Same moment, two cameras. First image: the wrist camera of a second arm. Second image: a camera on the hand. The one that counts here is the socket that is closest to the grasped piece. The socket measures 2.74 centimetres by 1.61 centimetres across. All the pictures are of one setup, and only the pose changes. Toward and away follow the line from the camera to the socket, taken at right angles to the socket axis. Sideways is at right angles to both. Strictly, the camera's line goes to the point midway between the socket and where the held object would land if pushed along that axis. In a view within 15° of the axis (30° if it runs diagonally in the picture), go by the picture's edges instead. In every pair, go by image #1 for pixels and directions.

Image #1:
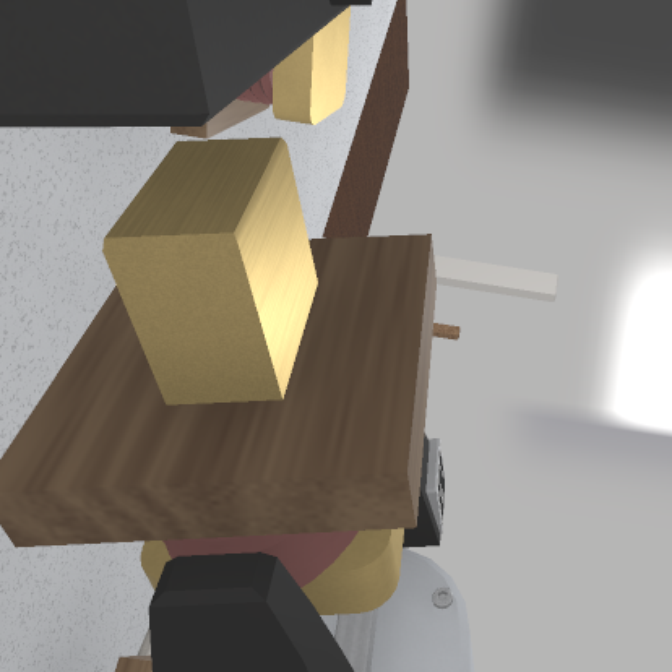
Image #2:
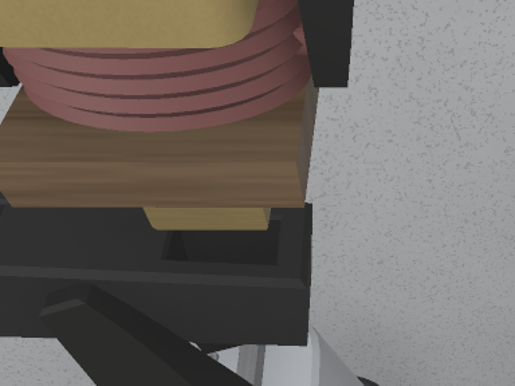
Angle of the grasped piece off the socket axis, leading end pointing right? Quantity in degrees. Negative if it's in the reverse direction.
-4.1
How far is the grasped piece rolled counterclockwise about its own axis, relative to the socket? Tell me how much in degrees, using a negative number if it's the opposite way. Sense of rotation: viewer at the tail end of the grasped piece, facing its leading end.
-2.4
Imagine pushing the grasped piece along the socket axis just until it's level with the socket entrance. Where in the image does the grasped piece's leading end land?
(179, 76)

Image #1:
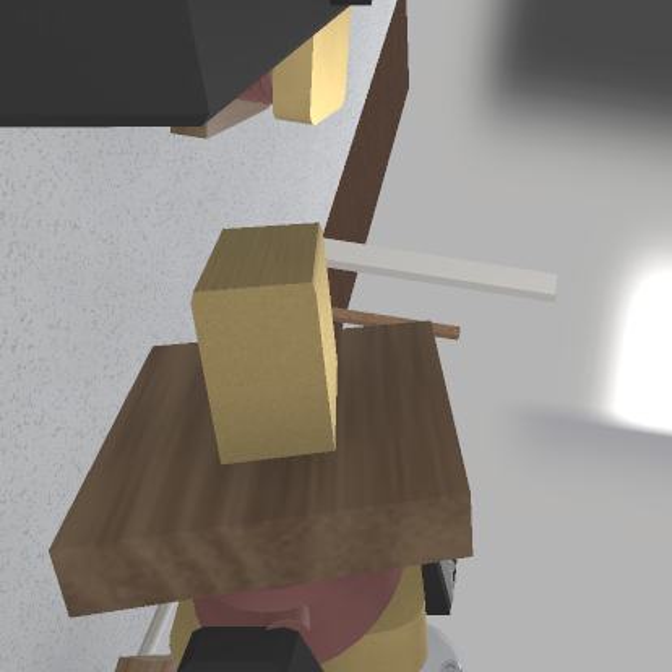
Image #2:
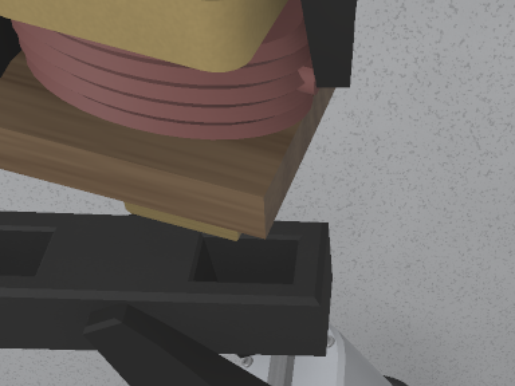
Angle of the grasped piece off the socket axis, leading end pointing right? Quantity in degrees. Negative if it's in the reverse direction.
2.2
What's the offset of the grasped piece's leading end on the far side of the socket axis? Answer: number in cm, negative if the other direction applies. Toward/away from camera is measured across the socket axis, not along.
0.38
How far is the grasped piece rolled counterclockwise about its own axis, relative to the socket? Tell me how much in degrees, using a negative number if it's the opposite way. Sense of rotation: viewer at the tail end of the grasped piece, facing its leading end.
-12.0
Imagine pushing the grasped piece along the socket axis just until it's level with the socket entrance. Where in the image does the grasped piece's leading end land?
(228, 63)
